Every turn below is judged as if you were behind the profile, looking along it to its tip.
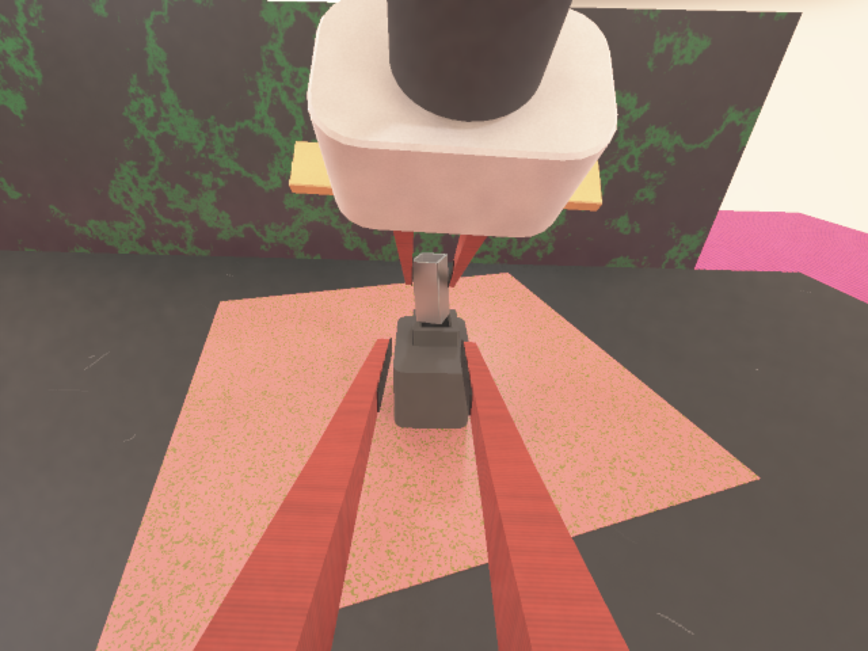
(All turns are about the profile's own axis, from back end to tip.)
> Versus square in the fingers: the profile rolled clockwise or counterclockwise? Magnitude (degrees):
Clockwise, 24°

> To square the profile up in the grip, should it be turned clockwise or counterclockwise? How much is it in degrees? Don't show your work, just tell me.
Counterclockwise, 24°
